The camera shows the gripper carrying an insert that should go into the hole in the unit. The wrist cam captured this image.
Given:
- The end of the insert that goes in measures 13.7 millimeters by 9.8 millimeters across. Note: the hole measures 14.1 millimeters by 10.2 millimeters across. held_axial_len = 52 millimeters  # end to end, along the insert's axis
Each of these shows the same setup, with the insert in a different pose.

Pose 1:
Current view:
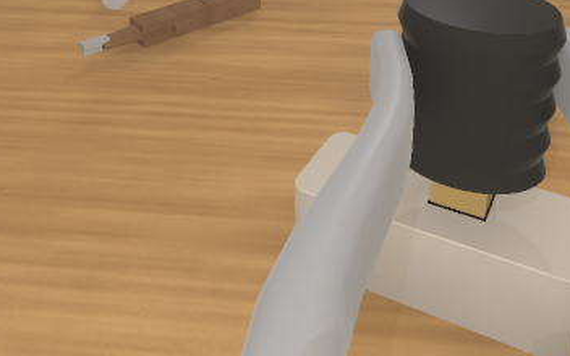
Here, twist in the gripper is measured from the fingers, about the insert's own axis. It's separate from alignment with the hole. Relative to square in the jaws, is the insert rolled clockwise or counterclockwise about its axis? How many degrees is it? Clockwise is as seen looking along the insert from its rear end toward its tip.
28° clockwise

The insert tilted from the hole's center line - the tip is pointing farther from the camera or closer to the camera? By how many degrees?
0°

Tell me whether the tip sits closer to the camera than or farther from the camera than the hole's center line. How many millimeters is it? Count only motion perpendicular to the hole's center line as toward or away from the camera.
0.1 mm farther
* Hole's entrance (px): (461, 198)

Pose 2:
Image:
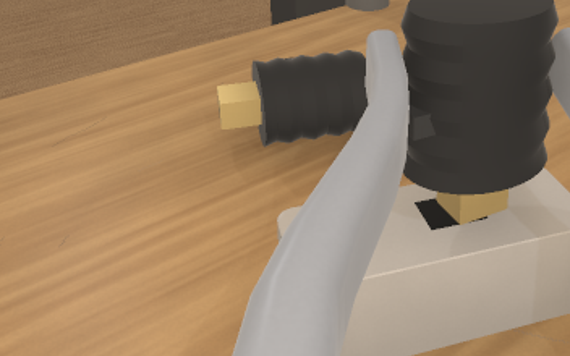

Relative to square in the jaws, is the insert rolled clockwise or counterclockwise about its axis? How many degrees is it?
22° counterclockwise

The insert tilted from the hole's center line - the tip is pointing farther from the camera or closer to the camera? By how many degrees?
1° closer

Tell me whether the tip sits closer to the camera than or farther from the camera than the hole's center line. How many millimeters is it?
2.1 mm farther
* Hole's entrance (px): (450, 210)

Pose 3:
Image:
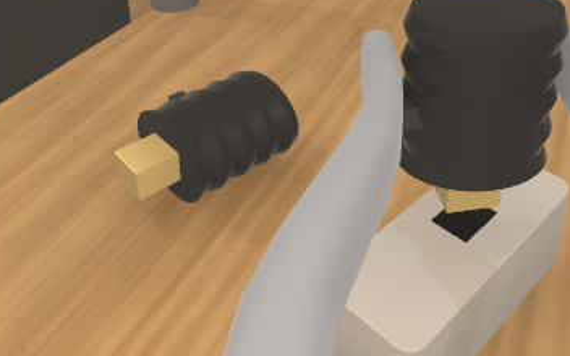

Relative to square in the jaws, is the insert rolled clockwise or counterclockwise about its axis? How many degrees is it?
8° counterclockwise

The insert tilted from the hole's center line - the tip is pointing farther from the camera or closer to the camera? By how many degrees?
0°

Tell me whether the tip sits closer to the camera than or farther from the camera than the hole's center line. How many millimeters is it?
1.8 mm closer
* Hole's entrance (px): (464, 216)

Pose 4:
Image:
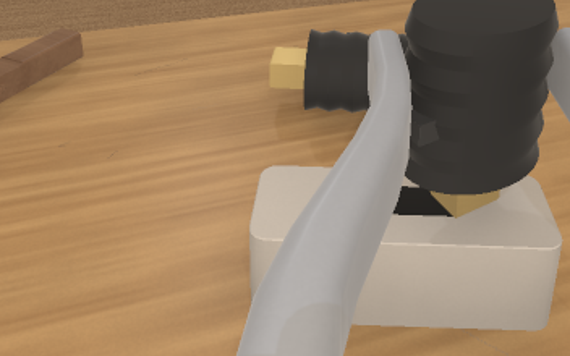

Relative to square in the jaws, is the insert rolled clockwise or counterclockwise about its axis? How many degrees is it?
27° counterclockwise

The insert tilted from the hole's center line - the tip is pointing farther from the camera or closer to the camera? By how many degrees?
2° farther

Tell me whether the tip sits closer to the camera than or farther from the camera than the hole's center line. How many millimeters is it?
3.2 mm farther
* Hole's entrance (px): (421, 200)

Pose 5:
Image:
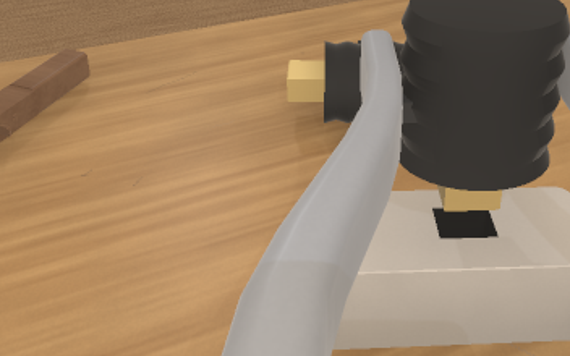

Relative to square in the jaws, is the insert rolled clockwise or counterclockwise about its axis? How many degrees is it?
0°

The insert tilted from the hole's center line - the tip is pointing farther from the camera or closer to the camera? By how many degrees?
0°

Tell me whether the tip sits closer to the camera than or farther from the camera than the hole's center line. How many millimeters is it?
0.0 mm
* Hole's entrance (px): (464, 222)
